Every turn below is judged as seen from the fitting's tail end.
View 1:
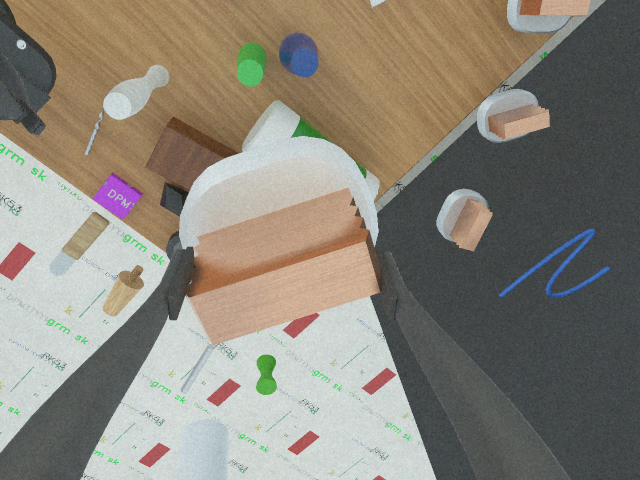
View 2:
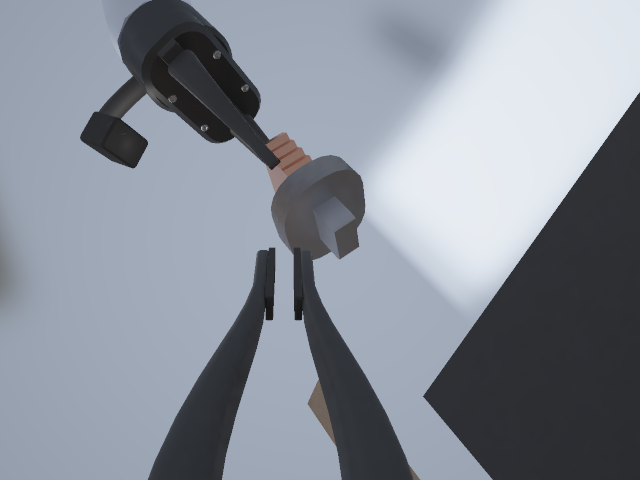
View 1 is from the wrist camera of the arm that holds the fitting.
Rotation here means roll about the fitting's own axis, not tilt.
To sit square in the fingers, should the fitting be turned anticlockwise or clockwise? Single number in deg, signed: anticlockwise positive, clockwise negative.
-19
